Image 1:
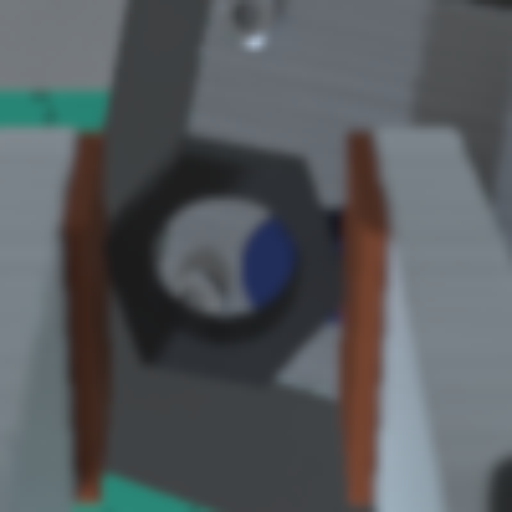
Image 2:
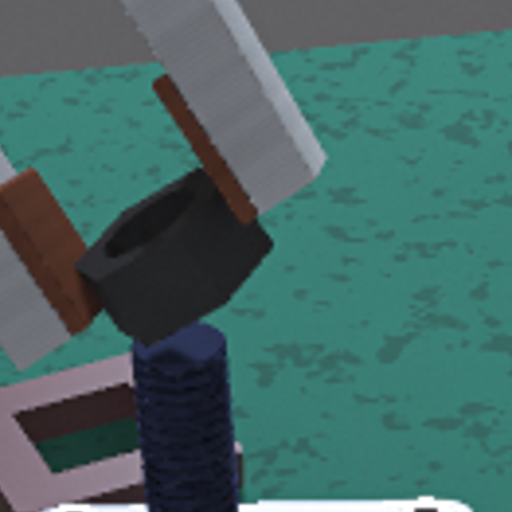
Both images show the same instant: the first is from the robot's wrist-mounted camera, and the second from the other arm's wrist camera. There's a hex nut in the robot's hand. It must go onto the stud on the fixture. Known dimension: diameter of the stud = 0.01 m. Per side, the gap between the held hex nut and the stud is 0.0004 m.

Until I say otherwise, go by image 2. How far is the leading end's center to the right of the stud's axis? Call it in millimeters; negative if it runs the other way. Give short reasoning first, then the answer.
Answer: Leading end at (197, 290), stud at (178, 342)
Gap along the axis ≈ 6.9 mm
Pushed straight on, it lands at (202, 350)
Its miss has a component of 23.8 px to the right
Scale that way ≈ 10.03 px/mm
Offset = 23.8 / 10.03 = 2.4 mm
Answer: 2.4

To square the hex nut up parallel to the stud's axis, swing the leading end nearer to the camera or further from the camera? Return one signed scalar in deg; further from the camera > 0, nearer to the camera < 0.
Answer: 9

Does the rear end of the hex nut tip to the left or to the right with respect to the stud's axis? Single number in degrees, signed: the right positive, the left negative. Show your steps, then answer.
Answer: Leading end at (197, 290)
10 mm back along its center line: (139, 210)
If it were straight, that would be at (190, 199)
The difference has a component of 51.0 px to the left
At about 10.4 px/mm, that's 51.0 / 10.4 = 4.9 mm
Its rear end leans asin(4.9 / 10) = 29° that way, so its leading end points to the right
Answer: -29

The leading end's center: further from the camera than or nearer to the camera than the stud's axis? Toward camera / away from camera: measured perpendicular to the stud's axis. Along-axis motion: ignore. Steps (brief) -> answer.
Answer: Image 2: leading end at (197, 290), stud at (178, 342)
Image 1: leading end at (224, 245), stud at (290, 271)
Let g be the gap along the axis, d the offset away from image 2's camera, and s the offset to the right in image 2
s ≈ 2.4 mm
In image 2 it looks 4.9 mm out along the axis: 0.87 g + 0.5 d = 4.9
In image 1 it looks -2.6 mm across the axis (down is positive): 0.97 d - 0.24 s = -2.6
Solving: g = 6.8 mm, d = -2.1 mm
Answer: nearer

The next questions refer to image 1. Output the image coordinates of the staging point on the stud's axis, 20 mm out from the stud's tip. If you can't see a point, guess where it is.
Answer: (160, 288)

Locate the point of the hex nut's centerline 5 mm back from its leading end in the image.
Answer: (224, 261)

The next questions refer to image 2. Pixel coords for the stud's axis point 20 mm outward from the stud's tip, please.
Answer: (161, 162)

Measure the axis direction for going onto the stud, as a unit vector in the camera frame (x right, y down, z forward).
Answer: [0.09, 0.84, 0.53]

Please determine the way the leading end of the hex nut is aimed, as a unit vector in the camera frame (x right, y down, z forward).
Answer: [0.57, 0.75, 0.33]

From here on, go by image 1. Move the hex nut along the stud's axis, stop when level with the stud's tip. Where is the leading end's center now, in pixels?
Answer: (266, 241)
